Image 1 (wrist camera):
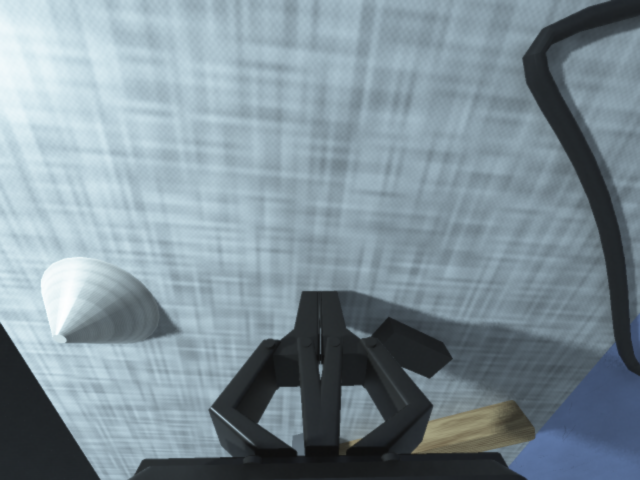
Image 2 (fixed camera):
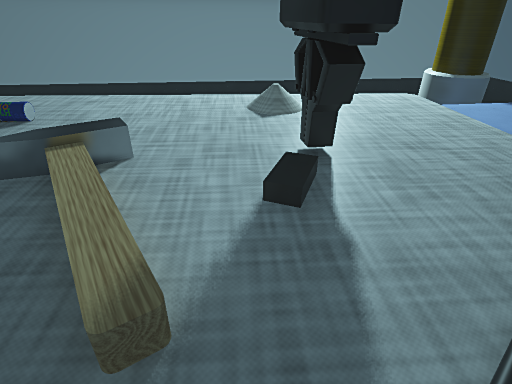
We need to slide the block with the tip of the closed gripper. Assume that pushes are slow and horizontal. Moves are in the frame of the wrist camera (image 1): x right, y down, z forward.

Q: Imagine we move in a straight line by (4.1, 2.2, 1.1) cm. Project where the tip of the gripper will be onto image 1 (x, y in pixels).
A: (384, 335)

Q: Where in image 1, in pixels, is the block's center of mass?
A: (409, 348)

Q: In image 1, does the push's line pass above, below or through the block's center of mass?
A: Through it

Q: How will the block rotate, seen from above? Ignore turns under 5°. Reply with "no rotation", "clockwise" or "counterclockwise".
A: no rotation
